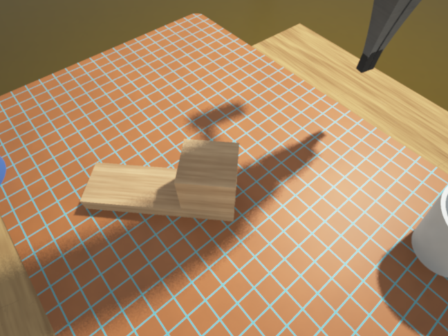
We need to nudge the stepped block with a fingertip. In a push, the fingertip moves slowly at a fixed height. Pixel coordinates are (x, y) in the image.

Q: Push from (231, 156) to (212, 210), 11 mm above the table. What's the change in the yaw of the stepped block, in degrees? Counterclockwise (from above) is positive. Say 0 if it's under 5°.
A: -36
